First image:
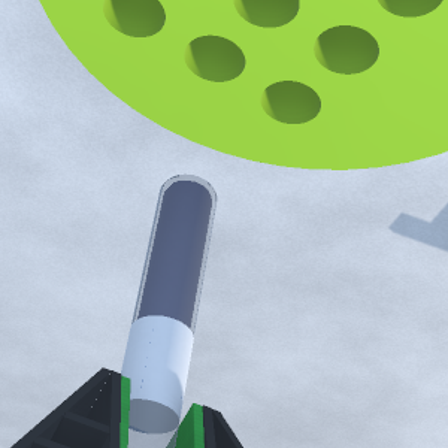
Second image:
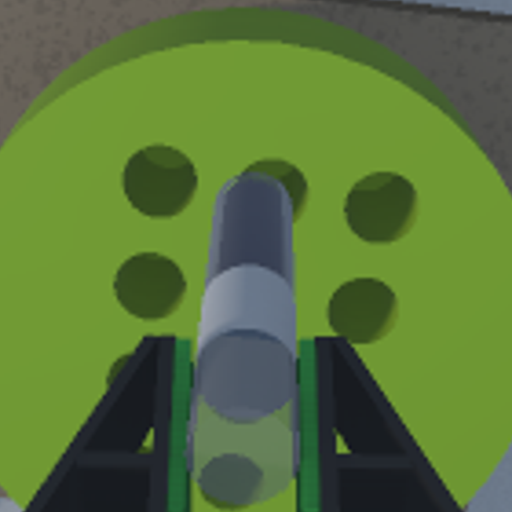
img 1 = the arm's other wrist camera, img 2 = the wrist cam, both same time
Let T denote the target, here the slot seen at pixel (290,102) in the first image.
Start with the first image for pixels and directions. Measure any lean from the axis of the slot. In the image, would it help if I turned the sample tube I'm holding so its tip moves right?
Yes

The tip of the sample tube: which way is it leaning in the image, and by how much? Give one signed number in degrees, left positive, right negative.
2.0°

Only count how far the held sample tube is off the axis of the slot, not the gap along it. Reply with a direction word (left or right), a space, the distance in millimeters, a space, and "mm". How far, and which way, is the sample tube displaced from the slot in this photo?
left 15.2 mm

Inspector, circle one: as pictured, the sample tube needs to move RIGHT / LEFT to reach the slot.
Right

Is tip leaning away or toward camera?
away
